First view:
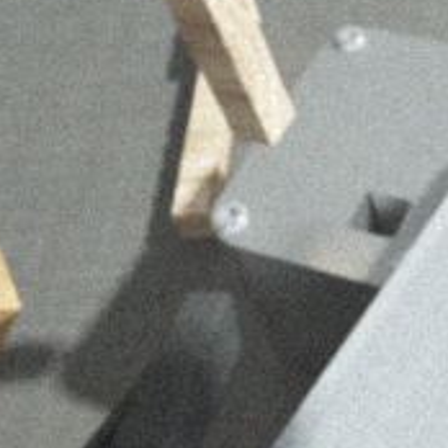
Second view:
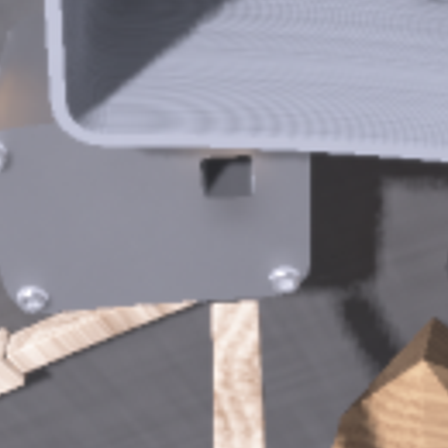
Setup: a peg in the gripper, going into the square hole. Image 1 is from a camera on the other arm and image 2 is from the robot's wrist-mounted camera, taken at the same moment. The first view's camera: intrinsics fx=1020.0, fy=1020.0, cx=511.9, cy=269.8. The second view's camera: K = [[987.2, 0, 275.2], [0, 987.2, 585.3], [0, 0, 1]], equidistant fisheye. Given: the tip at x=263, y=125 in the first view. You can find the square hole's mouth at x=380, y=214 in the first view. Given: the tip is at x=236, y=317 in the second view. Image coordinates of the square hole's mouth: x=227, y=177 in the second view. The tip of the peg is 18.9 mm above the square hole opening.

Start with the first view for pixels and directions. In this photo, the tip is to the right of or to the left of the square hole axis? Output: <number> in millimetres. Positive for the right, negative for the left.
-16
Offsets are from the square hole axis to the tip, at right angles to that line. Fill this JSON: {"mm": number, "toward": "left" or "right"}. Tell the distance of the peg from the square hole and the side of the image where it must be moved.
{"mm": 16, "toward": "right"}
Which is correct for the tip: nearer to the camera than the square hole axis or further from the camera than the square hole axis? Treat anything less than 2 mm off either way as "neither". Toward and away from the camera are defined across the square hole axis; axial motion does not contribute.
Further
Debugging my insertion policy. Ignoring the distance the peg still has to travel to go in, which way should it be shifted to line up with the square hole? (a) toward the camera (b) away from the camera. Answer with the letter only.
a
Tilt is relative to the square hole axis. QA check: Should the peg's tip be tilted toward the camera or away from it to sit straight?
The tip should be tilted 4° away from the camera.
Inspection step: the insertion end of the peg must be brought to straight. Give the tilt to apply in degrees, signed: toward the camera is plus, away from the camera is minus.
-4°
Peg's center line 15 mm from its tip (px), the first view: x=235, y=64
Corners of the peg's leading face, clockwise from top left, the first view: x=255, y=106, x=295, y=112, x=272, y=146, x=231, y=138
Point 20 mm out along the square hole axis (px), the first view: x=362, y=145
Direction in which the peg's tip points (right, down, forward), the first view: [0.14, 0.62, 0.77]
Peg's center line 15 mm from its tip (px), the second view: x=238, y=377
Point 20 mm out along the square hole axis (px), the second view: x=229, y=241
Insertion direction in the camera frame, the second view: [-0.05, -0.87, 0.50]
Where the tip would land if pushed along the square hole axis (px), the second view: x=234, y=255
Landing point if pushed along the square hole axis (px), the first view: x=287, y=190
